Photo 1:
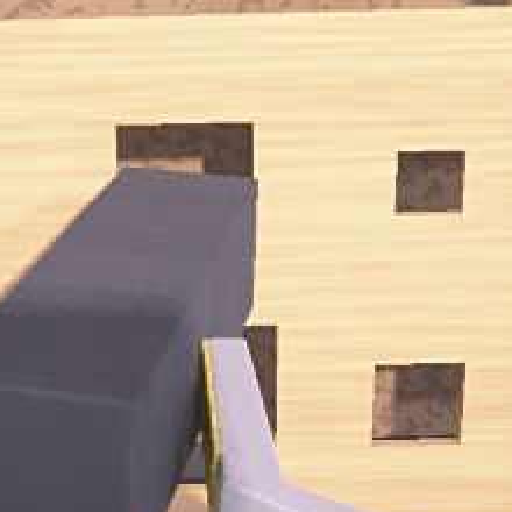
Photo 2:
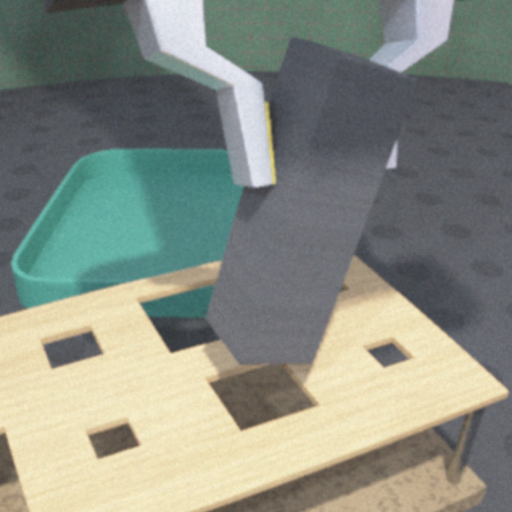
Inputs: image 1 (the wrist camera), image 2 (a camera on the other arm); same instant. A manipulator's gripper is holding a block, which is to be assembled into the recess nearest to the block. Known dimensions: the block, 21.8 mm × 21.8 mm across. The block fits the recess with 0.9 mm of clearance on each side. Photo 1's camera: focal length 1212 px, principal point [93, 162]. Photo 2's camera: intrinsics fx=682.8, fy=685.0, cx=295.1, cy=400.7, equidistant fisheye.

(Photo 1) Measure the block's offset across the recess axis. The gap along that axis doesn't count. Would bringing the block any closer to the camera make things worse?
No

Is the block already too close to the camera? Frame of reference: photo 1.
No

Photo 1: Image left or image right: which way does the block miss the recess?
Image left

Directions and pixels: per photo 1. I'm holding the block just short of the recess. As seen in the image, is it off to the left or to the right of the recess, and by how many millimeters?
To the left, 1.0 mm

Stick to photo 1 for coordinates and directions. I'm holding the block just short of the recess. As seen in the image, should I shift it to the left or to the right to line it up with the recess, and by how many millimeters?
To the right, 1.0 mm

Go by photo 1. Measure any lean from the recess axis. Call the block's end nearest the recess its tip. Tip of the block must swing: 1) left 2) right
1

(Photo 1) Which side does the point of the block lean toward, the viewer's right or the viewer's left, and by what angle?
The viewer's right, 16°
